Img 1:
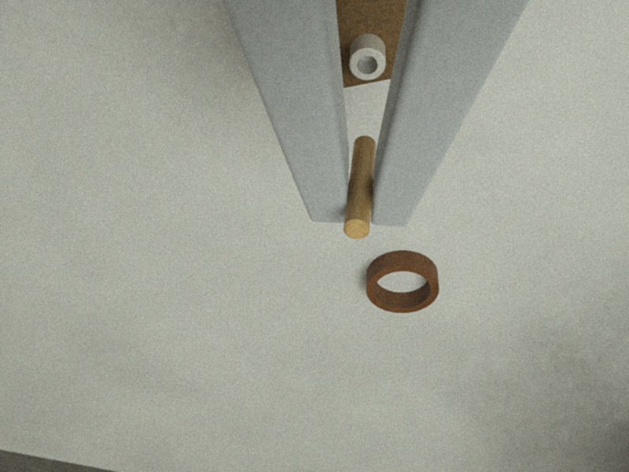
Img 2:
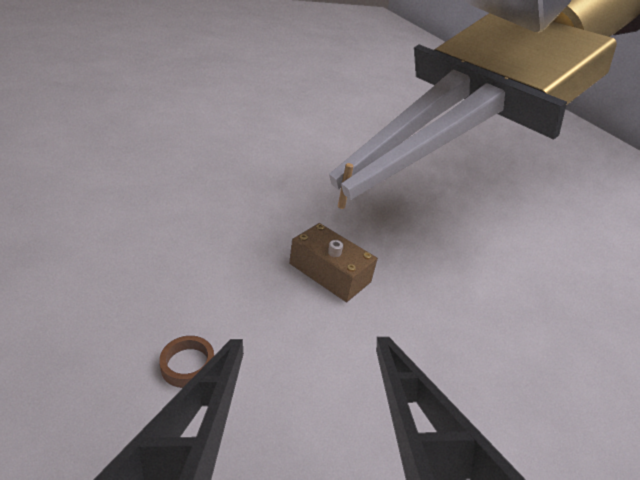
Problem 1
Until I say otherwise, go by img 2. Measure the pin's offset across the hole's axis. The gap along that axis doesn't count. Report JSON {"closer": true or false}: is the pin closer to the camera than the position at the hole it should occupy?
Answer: {"closer": true}
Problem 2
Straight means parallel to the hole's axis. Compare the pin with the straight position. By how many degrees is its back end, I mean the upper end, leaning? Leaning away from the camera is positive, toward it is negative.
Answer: +3.9°
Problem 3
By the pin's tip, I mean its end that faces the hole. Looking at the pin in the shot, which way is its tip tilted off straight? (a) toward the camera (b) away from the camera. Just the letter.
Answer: a
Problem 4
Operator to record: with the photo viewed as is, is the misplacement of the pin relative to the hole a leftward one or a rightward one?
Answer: Leftward
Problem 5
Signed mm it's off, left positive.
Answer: 1.3 mm
